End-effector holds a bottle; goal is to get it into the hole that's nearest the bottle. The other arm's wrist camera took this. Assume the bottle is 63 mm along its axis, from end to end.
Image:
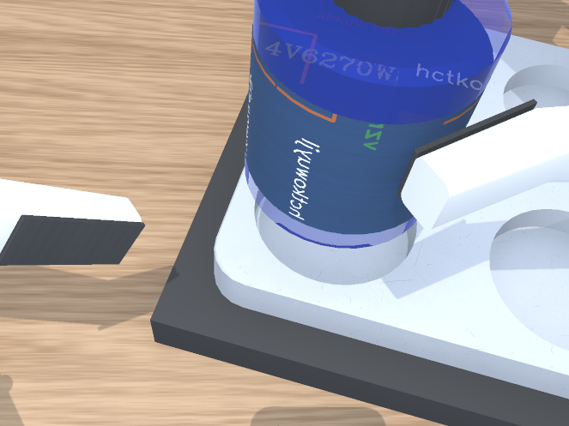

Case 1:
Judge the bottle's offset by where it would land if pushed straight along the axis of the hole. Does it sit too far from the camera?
No.
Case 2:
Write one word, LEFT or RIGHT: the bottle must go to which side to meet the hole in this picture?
RIGHT
